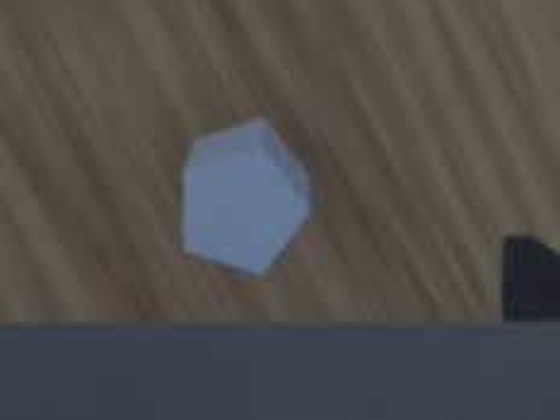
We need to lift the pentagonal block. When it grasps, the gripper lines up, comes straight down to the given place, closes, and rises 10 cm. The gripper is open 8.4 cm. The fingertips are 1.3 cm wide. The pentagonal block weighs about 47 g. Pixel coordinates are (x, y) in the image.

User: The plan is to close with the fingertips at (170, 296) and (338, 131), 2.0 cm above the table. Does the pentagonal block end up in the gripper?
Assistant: Yes
